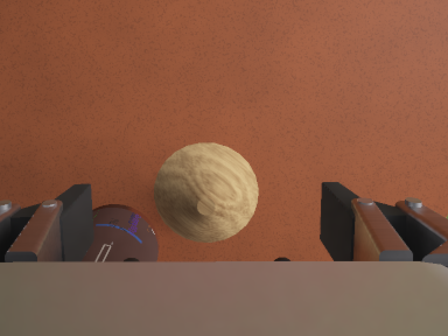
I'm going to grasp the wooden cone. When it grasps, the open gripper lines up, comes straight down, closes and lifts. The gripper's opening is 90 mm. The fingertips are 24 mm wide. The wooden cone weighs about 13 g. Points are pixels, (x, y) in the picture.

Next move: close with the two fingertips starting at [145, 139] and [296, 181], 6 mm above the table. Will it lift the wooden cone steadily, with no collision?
No
